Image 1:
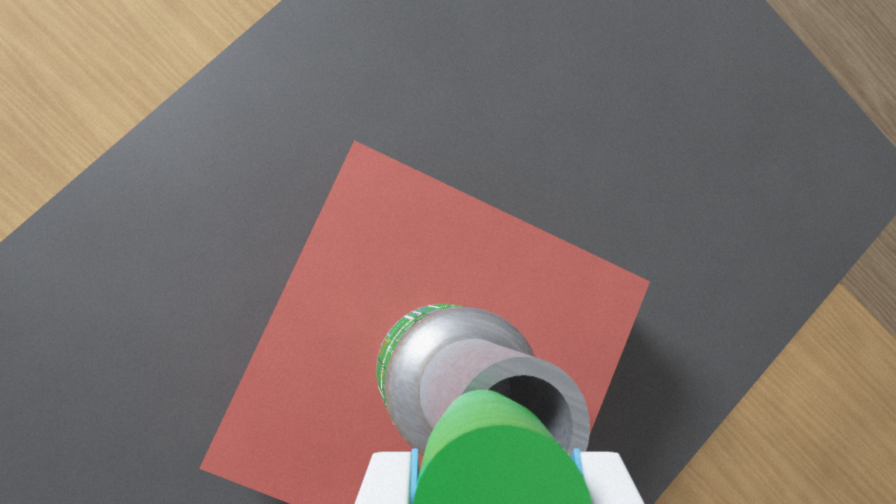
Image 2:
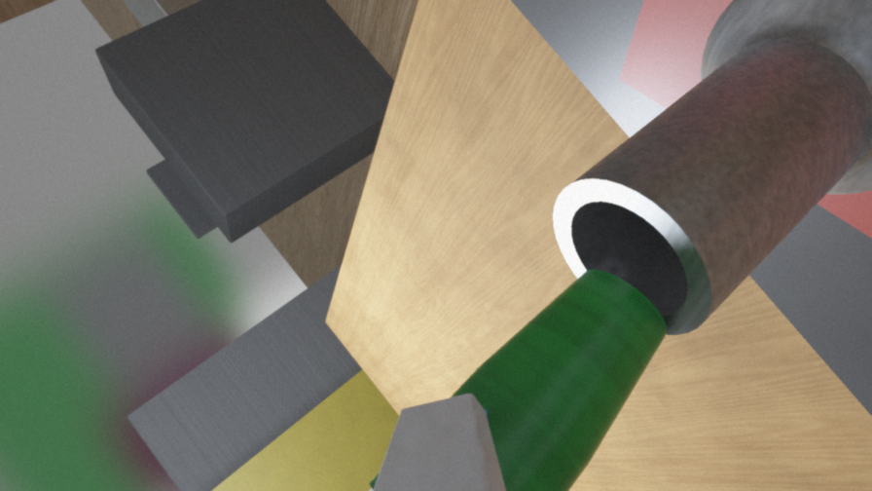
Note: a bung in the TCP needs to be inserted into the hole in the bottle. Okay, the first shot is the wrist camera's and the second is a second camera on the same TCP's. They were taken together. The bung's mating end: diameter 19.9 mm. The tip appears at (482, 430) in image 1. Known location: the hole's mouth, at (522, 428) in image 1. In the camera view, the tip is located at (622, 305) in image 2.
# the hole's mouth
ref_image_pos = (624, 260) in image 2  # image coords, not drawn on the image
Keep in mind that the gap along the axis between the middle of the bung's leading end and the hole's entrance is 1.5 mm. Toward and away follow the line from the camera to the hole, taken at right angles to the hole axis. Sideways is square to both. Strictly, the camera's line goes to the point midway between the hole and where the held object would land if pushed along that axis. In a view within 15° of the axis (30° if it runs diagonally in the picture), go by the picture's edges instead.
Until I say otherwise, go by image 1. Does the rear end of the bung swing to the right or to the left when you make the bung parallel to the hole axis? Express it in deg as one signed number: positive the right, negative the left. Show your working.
Tip at (482, 430)
30 mm back along its center line: (493, 480)
If it were straight, that would be at (531, 477)
The difference has a component of 37.0 px to the left
At about 7.02 px/mm, that's 37.0 / 7.02 = 5.3 mm
Its rear end leans asin(5.3 / 30) = 10° that way, so its tip points to the right
So: +10
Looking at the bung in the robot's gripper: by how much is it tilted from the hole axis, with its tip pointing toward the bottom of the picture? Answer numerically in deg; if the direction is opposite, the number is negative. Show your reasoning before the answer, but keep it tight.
Tip at (482, 430)
30 mm back along its center line: (493, 480)
If it were straight, that would be at (531, 477)
The difference has a component of 1.6 px toward the bottom of the picture
At about 7.39 px/mm, that's 1.6 / 7.39 = 0.2 mm
Its rear end leans asin(0.2 / 30) = 0° that way
So: 0
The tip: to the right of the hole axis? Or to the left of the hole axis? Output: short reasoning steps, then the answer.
Tip at (482, 430), hole at (522, 428)
Gap along the axis ≈ 1.5 mm
Pushed straight in, it lands at (480, 429)
Its miss has a component of 42.0 px to the left
Scale that way ≈ 5.17 px/mm
Offset = 42.0 / 5.17 = 8.1 mm
So: Left
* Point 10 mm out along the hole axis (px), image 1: (539, 441)
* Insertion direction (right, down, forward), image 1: [-0.18, 0.06, 0.98]
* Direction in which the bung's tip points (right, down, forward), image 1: [0.00, 0.05, 1.00]
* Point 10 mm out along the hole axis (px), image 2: (579, 300)
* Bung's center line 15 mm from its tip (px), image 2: (561, 378)
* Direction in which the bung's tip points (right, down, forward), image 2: [0.68, -0.68, 0.28]
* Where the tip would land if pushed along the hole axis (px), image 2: (628, 299)
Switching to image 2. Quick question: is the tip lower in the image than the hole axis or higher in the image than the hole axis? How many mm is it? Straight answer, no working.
4.5 mm lower
